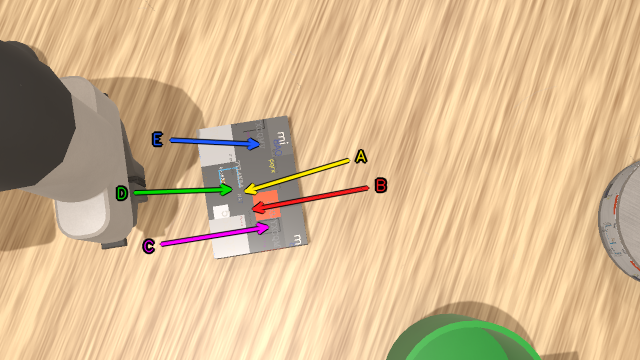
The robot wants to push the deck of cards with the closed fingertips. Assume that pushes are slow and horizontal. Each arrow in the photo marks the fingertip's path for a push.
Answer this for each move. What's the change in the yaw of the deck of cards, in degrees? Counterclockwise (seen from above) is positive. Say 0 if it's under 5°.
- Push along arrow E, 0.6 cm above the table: -37
